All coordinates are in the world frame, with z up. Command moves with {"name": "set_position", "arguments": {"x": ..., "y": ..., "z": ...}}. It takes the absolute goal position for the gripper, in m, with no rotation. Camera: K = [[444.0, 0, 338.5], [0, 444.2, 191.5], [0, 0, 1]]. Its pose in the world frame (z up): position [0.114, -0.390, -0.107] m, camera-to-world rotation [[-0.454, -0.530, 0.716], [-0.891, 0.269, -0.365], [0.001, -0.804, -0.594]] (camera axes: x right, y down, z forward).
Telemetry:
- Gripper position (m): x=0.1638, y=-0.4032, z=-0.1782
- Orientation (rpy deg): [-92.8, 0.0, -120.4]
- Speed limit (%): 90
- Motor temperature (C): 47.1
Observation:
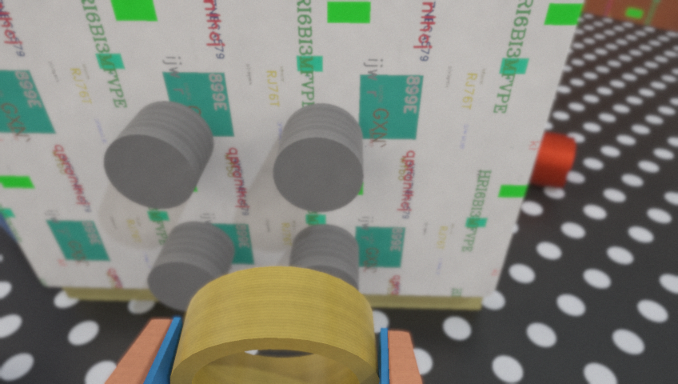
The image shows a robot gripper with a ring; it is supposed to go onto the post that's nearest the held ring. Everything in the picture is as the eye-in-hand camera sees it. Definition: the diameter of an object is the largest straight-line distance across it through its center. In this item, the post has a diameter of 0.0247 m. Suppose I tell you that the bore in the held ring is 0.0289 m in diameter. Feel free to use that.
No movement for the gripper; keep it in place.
{"name": "set_position", "arguments": {"x": 0.1638, "y": -0.4032, "z": -0.1782}}
